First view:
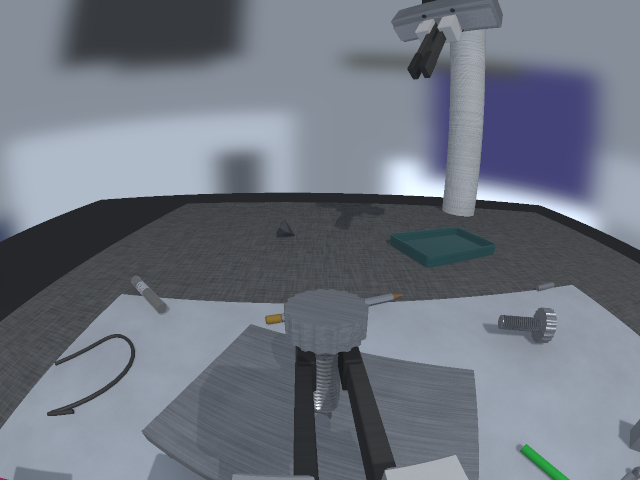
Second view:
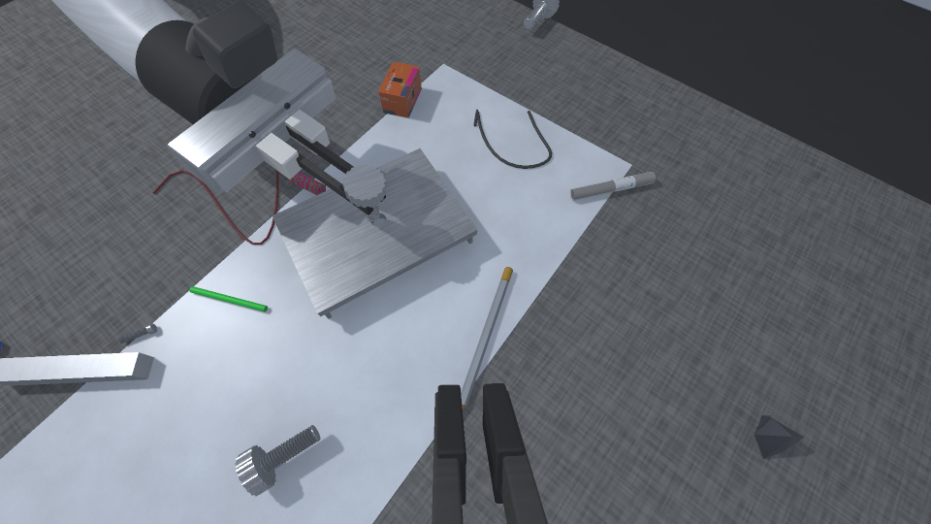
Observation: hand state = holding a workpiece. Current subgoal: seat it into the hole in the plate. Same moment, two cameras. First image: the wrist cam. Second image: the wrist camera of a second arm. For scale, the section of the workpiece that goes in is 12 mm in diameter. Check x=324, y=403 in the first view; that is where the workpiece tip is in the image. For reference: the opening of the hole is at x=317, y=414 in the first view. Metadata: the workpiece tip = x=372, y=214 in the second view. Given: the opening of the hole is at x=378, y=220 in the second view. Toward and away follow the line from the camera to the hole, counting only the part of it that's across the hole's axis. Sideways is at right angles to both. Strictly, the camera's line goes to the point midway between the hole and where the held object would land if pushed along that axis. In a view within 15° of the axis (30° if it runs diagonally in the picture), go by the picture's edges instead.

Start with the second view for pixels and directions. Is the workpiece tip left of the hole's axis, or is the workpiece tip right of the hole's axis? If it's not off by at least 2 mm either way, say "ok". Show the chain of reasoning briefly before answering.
Lower end at x=372, y=214, hole at x=378, y=220
Gap along the axis ≈ 10.2 mm
Pushed straight in, it lands at x=374, y=221
Its miss has a component of 4.1 px left
Scale that way ≈ 1.25 px/mm
Offset = 4.1 / 1.25 = 3.3 mm
Final answer: left
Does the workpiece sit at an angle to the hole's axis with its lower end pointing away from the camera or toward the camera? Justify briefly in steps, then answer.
Lower end at x=372, y=214
30 mm back along its center line: x=367, y=195
If it were straight, that would be at x=363, y=192
The difference has a component of 3.1 px toward the camera
At about 1.13 px/mm, that's 3.1 / 1.13 = 2.7 mm
Its top leans asin(2.7 / 30) = 5° that way, so its lower end points away from the camera
Final answer: away
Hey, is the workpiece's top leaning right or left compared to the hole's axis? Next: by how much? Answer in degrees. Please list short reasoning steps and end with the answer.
Lower end at x=372, y=214
30 mm back along its center line: x=367, y=195
If it were straight, that would be at x=363, y=192
The difference has a component of 2.6 px right
At about 1.4 px/mm, that's 2.6 / 1.4 = 1.9 mm
Its top leans asin(1.9 / 30) = 4° that way, so its lower end points left
Final answer: right, 4°
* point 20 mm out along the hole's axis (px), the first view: x=317, y=386
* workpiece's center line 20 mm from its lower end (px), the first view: x=325, y=368
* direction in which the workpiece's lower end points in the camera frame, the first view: [0.00, 0.97, 0.23]
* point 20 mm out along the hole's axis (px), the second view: x=373, y=206
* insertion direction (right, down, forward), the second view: [0.00, 0.43, 0.90]
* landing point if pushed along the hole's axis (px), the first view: x=324, y=416
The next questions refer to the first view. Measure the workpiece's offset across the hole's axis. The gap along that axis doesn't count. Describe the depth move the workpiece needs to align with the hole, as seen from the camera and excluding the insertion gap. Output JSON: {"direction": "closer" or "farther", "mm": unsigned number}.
{"direction": "farther", "mm": 1.3}
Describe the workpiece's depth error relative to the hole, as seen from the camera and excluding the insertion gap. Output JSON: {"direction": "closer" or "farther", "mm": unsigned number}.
{"direction": "closer", "mm": 1.3}
